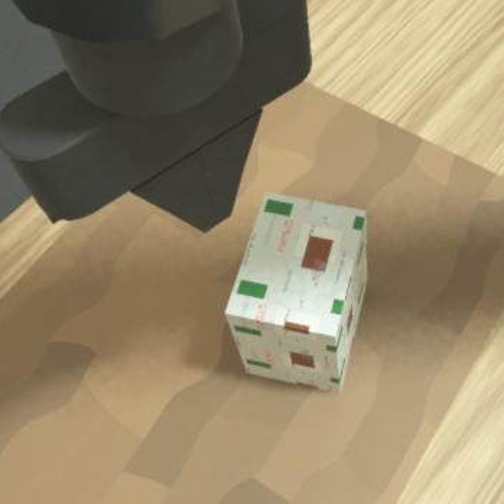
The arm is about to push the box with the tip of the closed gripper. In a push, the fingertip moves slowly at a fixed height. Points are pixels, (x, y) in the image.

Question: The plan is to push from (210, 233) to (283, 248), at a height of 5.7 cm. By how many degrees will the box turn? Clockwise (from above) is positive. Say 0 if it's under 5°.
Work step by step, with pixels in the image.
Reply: In the image, it goes mostly right.
The center of mass is at (304, 295). Projected to the push's height, it's at (303, 290).
The push's line passes above the center of mass.
Pushing right, above the center of mass, turns it clockwise.
Answer: 26
